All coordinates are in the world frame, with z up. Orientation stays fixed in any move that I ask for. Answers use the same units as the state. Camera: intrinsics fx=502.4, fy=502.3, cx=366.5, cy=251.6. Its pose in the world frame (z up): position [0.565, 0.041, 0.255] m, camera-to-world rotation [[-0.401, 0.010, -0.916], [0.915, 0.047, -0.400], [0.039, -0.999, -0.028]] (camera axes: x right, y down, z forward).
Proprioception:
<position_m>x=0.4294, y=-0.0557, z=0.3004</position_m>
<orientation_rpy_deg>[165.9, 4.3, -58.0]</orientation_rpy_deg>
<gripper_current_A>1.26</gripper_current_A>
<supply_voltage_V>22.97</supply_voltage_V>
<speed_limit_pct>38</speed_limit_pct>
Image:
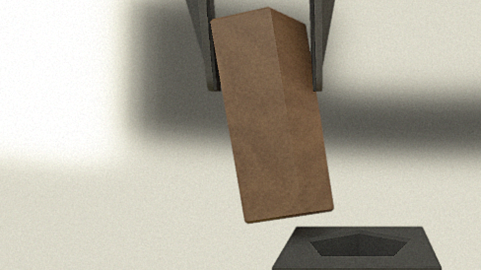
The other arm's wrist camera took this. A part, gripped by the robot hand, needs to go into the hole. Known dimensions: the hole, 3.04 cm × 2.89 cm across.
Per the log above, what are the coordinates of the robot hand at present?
x=0.4294, y=-0.0557, z=0.3004
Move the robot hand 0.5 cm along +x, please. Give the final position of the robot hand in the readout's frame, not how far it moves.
x=0.4344, y=-0.0557, z=0.3004
